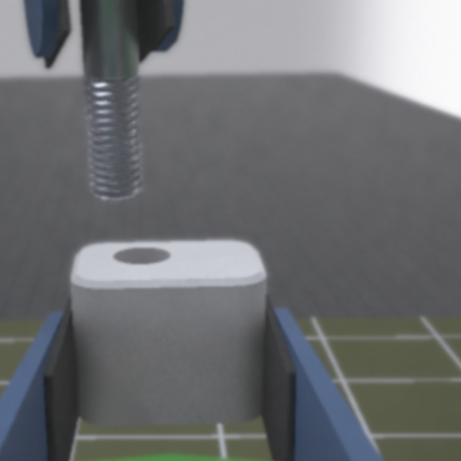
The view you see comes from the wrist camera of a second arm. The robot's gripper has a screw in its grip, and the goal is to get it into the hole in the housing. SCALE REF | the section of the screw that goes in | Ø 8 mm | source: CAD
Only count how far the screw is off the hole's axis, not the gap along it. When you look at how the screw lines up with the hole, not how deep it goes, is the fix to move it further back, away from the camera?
Yes
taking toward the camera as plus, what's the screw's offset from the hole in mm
+5.5 mm
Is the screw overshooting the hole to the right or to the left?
left
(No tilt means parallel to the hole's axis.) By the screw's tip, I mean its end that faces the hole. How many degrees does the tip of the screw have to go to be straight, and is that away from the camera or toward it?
11°, toward the camera
